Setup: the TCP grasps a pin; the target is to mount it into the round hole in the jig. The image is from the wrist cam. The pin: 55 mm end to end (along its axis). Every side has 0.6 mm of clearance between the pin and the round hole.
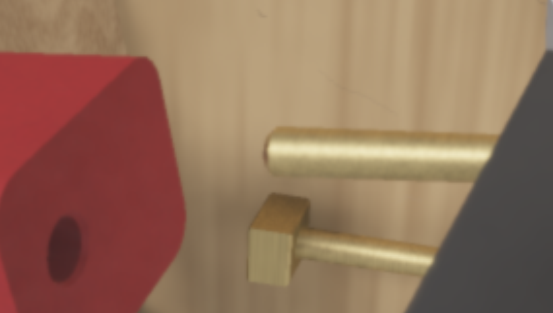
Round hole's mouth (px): (69, 249)
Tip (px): (269, 151)
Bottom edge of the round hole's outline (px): (65, 282)
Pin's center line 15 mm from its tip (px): (397, 155)
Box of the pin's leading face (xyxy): [263, 133, 274, 168]
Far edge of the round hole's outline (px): (86, 248)
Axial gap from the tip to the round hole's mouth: 18 mm
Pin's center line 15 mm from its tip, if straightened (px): (396, 154)
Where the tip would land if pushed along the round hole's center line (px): (115, 146)
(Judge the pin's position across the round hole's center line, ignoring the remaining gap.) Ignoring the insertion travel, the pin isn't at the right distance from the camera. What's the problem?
It's too far from the camera.
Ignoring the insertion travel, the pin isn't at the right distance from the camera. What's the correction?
Bring it closer to the camera.
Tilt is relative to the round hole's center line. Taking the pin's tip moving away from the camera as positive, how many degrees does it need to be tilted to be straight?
2°
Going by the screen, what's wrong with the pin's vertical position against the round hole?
It's high
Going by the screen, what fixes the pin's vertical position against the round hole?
Bring it lower
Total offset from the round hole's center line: 14 mm
